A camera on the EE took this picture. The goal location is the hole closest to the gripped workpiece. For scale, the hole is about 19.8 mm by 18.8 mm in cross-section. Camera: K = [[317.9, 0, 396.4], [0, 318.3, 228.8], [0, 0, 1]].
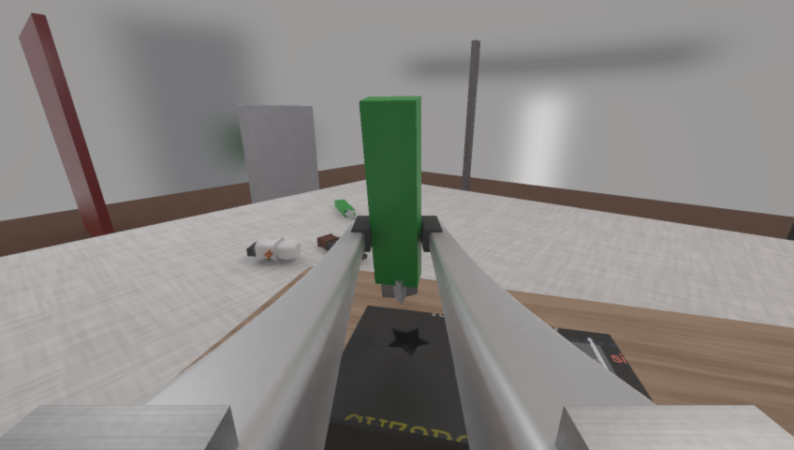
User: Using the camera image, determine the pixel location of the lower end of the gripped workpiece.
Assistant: [399, 292]

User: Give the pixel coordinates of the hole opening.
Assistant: [407, 339]

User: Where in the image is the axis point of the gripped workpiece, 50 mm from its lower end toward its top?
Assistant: [394, 187]

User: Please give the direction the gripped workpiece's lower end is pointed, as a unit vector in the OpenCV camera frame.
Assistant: [0.04, 0.88, 0.48]

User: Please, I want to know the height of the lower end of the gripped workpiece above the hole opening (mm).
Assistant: 23.7 mm

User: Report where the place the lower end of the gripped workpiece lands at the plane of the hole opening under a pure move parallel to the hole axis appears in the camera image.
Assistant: [399, 336]

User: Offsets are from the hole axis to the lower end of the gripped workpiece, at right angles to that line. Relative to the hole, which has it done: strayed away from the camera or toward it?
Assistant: away

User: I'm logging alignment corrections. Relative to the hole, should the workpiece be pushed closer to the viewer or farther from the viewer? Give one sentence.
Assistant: It should be pushed closer to the viewer.

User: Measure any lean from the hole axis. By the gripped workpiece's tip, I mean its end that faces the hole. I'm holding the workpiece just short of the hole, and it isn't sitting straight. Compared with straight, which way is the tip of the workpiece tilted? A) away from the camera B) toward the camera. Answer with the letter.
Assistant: A

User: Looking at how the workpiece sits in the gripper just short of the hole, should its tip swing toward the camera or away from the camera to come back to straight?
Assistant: Its tip should swing 9° toward the camera.

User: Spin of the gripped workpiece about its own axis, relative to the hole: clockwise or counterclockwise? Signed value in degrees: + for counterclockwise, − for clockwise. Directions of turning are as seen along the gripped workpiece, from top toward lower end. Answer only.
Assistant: 0

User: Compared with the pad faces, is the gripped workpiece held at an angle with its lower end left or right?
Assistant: Right

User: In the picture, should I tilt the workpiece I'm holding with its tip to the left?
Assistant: Yes

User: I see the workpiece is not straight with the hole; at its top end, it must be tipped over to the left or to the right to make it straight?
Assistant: It must be tipped to the right.

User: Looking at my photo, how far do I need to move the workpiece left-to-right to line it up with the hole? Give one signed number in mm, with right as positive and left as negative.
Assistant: +4.1 mm

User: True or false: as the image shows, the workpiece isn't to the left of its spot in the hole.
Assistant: False
